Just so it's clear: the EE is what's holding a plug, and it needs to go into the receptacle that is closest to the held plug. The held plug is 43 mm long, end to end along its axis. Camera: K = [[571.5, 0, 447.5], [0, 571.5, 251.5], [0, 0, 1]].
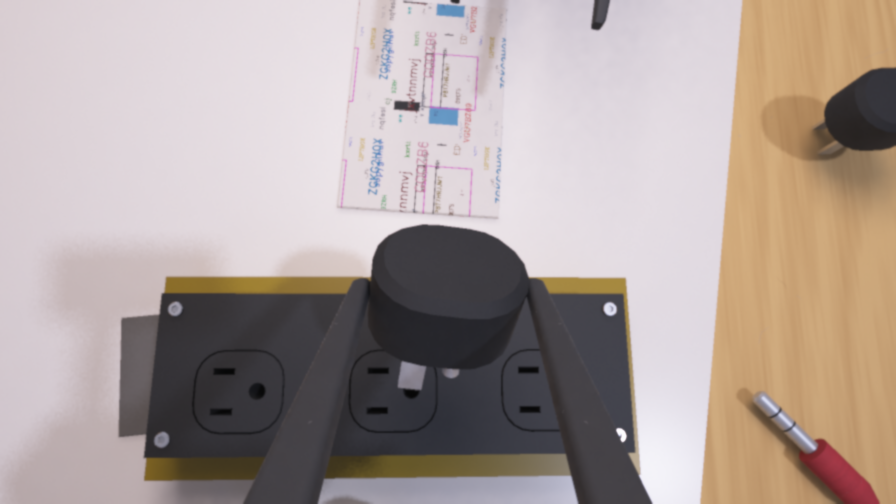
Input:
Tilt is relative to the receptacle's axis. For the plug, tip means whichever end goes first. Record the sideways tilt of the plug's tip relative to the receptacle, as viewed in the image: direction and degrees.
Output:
Left, 6.7°
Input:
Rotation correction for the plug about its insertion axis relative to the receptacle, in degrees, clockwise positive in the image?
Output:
-4.8
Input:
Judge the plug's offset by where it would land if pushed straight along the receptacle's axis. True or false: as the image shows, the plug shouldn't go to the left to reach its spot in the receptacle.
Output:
False
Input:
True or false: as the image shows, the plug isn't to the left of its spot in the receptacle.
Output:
True
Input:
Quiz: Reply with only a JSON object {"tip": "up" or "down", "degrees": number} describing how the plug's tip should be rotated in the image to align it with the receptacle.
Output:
{"tip": "up", "degrees": 33.3}
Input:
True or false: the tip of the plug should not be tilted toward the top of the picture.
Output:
False
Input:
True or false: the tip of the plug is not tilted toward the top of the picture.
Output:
True
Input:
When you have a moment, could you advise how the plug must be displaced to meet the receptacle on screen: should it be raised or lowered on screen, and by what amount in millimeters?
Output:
Lowered, 5.9 mm
